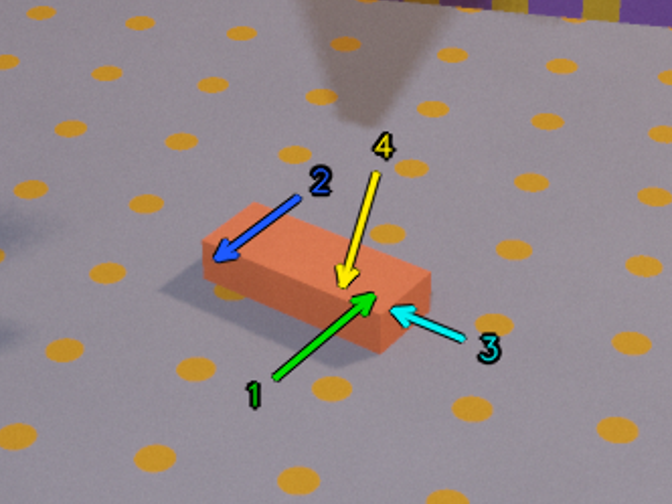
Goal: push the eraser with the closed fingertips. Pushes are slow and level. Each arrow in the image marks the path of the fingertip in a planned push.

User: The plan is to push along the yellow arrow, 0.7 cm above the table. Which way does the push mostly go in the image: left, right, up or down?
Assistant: down

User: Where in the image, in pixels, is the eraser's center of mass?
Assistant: [314, 275]

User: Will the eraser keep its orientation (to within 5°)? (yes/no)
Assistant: no
